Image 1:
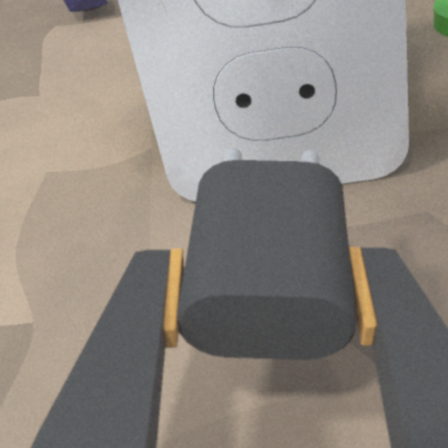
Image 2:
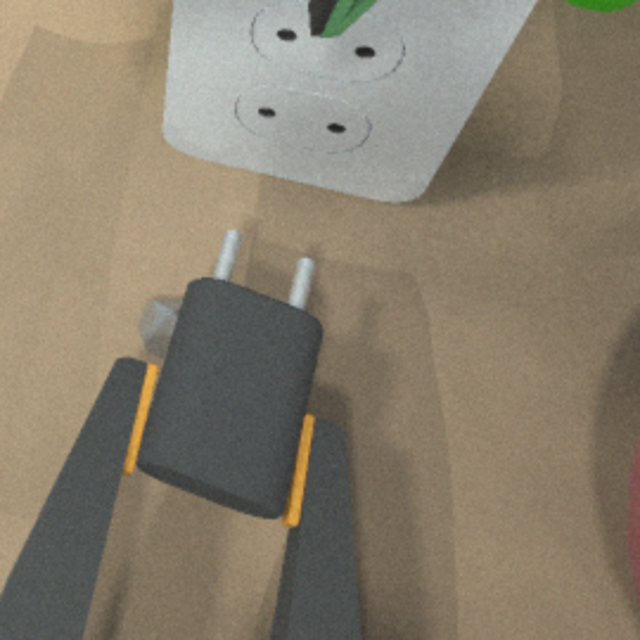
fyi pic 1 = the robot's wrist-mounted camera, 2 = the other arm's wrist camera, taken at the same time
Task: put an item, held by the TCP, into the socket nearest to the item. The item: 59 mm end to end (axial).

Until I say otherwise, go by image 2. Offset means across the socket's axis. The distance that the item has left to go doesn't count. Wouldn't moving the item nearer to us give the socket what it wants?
No
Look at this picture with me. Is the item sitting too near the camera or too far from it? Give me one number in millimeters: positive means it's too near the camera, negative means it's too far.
+5.1 mm
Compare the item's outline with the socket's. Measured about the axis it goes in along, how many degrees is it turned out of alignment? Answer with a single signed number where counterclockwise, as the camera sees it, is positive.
-9 degrees
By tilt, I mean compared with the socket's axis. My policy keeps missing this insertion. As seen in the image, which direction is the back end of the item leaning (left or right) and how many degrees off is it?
Left, 4 degrees
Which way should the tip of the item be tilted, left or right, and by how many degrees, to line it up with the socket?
Left, 4 degrees
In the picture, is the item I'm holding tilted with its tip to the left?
No
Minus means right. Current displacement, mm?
1.7 mm
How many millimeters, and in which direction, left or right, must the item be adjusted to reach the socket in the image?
1.7 mm, right
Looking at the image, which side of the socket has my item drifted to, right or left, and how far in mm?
Left, 1.7 mm
